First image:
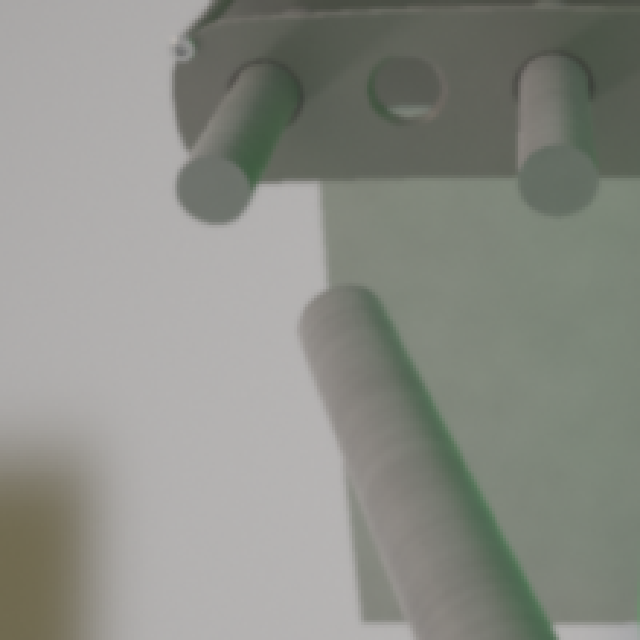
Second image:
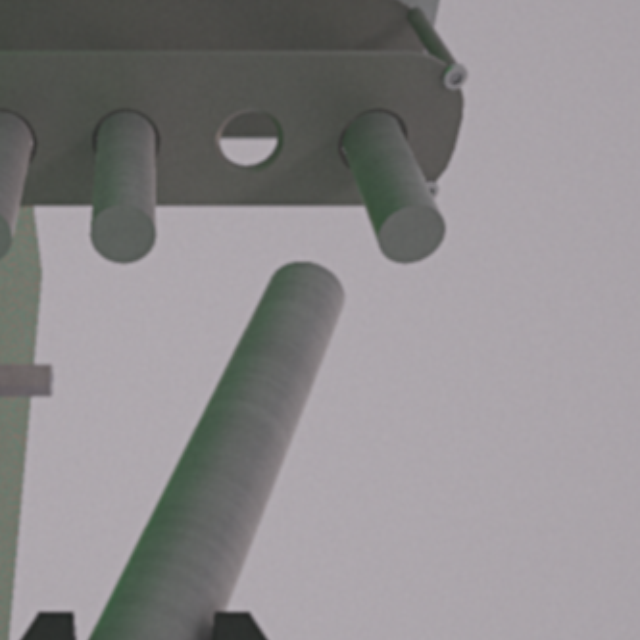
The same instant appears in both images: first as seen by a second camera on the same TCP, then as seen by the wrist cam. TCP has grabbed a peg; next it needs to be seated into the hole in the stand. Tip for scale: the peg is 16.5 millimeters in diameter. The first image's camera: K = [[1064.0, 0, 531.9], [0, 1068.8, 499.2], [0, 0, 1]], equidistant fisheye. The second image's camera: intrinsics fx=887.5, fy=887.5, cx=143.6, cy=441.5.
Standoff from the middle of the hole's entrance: 90 mm
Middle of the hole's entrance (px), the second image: (249, 142)
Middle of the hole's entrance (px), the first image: (407, 89)
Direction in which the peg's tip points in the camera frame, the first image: [-0.36, -0.63, 0.69]
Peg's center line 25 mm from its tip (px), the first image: (377, 404)
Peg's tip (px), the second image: (305, 295)
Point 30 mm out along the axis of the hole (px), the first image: (393, 139)
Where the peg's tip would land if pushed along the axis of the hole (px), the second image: (263, 113)
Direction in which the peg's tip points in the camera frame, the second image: [0.36, -0.66, 0.66]
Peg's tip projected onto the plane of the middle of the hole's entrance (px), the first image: (395, 121)
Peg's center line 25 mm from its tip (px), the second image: (273, 367)
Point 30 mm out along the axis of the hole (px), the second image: (259, 192)
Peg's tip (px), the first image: (342, 325)
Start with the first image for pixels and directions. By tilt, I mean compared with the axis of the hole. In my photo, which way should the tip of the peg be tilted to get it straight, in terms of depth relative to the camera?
Toward the camera
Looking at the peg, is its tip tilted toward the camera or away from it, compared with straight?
away
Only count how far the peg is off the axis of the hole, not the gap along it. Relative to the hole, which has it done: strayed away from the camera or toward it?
away
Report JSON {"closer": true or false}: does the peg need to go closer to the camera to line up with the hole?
{"closer": true}
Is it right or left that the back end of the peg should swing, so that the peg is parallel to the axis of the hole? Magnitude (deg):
20 deg left
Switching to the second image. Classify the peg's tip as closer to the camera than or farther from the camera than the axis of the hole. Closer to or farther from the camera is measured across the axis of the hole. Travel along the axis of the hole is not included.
Closer
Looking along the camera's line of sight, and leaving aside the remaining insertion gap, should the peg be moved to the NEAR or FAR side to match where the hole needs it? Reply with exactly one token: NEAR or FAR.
FAR
